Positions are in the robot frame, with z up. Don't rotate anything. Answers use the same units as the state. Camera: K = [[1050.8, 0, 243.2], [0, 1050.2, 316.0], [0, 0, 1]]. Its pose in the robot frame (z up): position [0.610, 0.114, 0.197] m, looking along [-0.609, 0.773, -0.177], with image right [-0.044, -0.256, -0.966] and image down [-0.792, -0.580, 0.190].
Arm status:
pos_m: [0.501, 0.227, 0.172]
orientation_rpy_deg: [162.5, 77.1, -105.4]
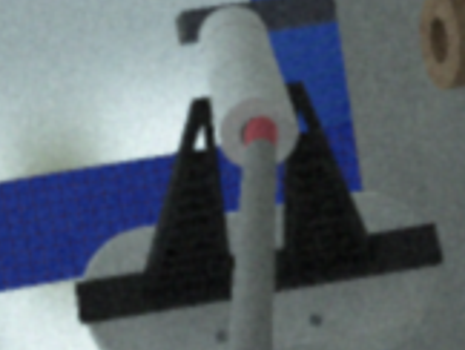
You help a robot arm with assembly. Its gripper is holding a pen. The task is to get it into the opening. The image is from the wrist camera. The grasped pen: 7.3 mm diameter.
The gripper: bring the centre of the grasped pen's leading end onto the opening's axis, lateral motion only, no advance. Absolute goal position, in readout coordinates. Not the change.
[0.499, 0.227, 0.173]
